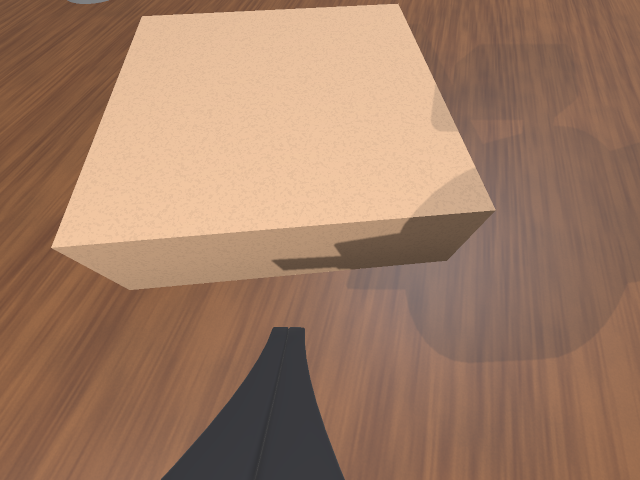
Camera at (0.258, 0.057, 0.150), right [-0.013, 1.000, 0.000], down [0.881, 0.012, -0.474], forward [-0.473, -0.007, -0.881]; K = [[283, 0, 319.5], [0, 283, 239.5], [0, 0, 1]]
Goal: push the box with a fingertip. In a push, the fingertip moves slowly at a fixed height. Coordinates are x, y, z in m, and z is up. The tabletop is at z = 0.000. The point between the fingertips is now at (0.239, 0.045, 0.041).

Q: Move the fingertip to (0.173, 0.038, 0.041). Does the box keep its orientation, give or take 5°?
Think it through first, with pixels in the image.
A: The push goes from (289, 332) to (283, 190).
In the image, it goes mostly up.
The center of mass is at (281, 128). Projected to the push's height, it's at (278, 106).
The push's line passes through the center of mass.
Pushing up, through the center of mass, slides it with almost no turn.
Answer: Yes.

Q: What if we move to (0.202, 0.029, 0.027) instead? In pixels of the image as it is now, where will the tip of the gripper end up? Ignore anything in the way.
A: (262, 256)

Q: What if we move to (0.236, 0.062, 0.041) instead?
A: (334, 325)

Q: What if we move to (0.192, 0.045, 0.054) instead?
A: (293, 208)

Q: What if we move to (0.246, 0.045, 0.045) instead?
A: (286, 351)

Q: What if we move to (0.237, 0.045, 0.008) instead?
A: (295, 341)
